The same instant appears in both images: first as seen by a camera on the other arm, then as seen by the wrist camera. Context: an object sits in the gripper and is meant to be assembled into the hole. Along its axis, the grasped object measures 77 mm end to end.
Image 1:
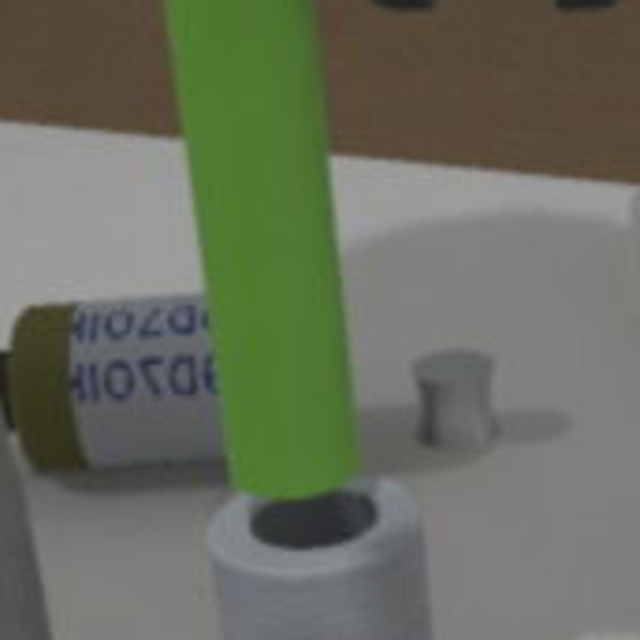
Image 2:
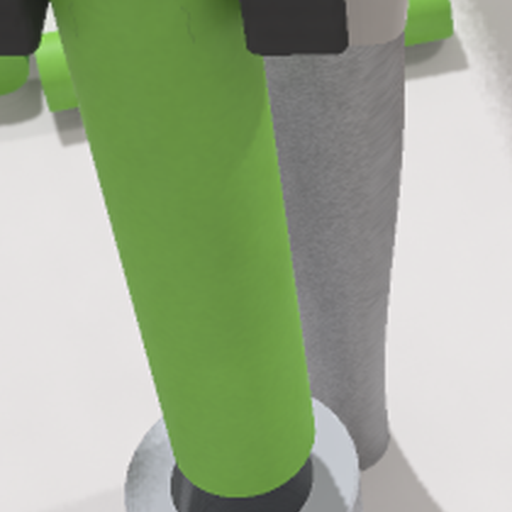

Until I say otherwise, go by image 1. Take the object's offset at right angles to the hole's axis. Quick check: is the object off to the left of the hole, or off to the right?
It's off to the left.
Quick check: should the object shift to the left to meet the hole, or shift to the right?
It should shift to the right.
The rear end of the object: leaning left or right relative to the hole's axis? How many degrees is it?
0°
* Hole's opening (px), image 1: (314, 518)
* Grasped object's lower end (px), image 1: (295, 469)
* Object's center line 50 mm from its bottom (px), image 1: (241, 22)
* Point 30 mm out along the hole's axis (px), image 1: (285, 270)
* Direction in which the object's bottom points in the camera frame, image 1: [0.06, 0.90, 0.42]
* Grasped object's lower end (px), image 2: (244, 434)
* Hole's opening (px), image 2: (242, 478)
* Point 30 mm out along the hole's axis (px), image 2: (207, 314)
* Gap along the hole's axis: 6.7 mm
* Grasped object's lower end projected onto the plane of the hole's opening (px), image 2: (250, 467)
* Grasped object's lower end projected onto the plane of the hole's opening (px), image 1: (302, 522)
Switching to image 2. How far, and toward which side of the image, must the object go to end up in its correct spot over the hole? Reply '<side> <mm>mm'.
left 1.1mm
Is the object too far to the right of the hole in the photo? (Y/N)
Y
